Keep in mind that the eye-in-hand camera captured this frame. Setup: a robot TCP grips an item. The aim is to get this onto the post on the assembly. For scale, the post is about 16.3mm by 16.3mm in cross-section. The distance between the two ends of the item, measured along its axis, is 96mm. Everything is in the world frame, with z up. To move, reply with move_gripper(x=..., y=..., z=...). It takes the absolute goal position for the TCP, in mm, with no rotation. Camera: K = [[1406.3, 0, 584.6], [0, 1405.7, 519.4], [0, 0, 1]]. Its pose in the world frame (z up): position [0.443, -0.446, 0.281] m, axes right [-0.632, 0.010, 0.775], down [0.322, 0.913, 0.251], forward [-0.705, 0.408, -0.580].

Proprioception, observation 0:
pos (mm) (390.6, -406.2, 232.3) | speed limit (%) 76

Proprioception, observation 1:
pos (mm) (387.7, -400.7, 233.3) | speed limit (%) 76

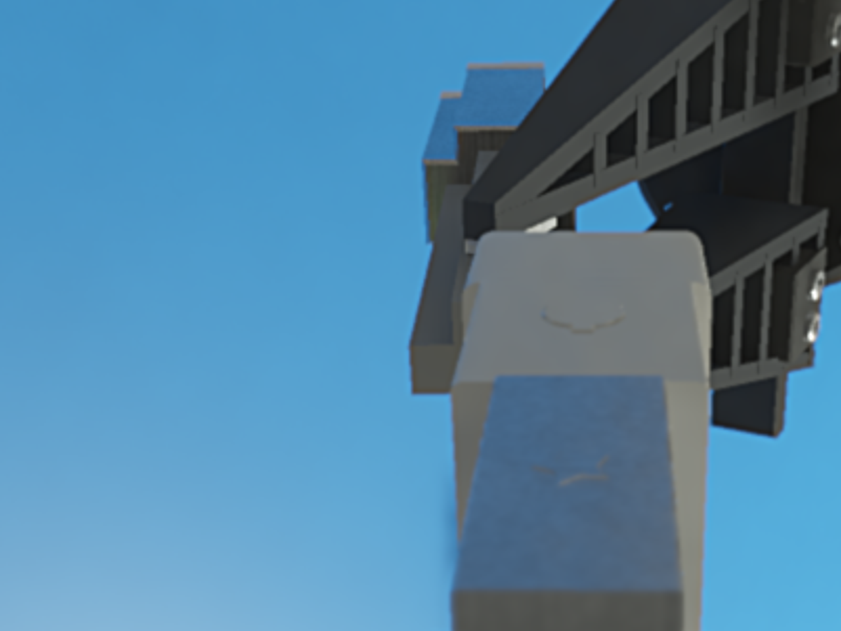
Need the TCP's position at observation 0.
(390.6, -406.2, 232.3)
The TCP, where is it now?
(387.7, -400.7, 233.3)
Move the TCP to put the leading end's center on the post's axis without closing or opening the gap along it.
move_gripper(x=395.0, y=-391.9, z=223.7)
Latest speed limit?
76%
